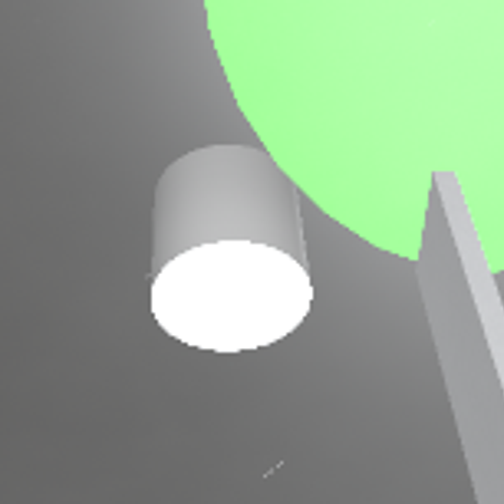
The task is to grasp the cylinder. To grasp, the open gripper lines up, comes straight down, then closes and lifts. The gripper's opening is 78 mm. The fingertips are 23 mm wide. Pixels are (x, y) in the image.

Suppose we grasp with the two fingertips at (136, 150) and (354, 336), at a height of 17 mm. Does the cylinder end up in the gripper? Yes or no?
Yes
